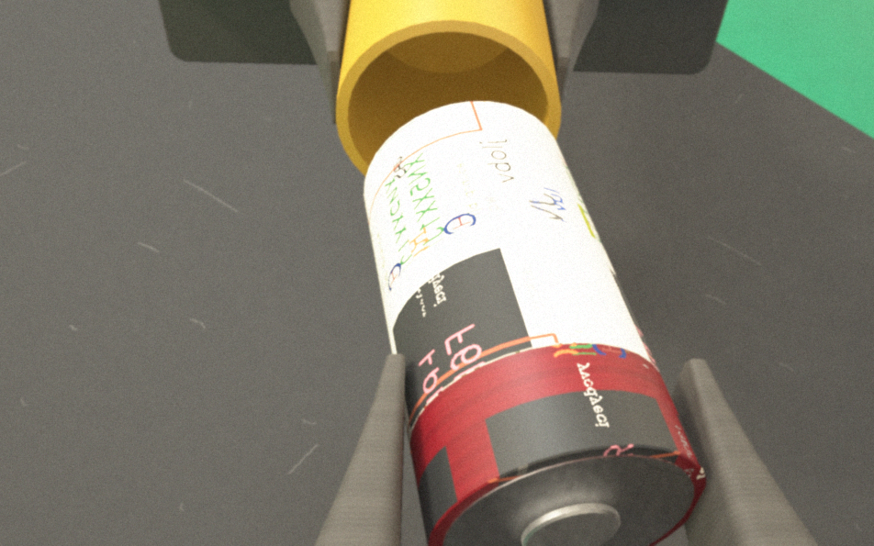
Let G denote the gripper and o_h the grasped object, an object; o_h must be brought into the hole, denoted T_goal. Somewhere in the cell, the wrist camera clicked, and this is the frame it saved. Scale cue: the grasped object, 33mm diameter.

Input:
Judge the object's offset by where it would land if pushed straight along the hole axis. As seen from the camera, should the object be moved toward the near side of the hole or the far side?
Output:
near

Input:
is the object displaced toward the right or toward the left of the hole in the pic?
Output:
toward the right

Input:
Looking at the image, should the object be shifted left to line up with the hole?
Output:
Yes

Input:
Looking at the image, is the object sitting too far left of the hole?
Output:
No

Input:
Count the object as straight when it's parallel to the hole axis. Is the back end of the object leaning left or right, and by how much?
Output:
Right, 10°

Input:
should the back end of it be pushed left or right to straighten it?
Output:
left
